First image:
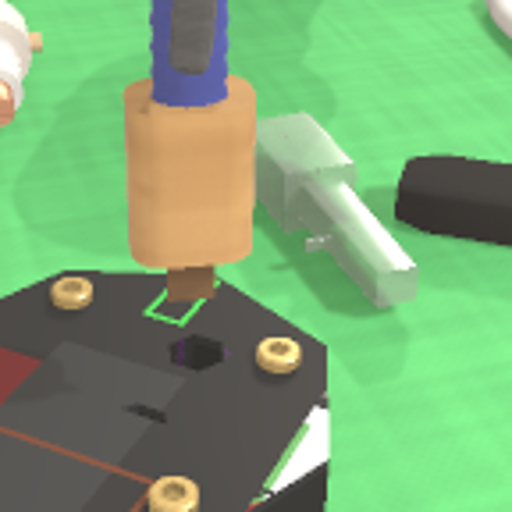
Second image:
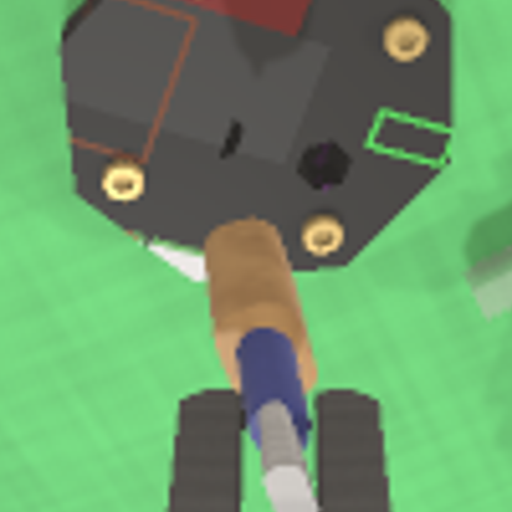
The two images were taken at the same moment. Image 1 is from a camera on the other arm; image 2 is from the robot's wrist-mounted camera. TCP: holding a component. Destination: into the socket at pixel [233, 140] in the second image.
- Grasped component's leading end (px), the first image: (190, 296)
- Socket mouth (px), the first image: (147, 412)
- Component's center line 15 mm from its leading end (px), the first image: (190, 192)
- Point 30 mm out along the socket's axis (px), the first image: (141, 220)
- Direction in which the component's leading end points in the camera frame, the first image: [-0.01, 0.84, 0.54]
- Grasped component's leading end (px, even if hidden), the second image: (244, 238)
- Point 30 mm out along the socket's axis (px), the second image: (252, 240)
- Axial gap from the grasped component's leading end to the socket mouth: 19.4 mm
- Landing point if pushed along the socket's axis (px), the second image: (232, 175)
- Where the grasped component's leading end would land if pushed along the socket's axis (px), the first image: (190, 416)

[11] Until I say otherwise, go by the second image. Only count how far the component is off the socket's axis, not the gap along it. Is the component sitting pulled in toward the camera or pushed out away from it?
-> Pushed out away from the camera, 5.8 mm.

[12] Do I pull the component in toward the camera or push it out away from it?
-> Pull it in toward the camera, 5.8 mm.

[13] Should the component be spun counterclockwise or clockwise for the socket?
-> Clockwise

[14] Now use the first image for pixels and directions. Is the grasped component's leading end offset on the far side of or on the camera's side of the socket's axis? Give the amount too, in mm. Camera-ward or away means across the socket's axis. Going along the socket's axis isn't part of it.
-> 1.0 mm to the camera's side
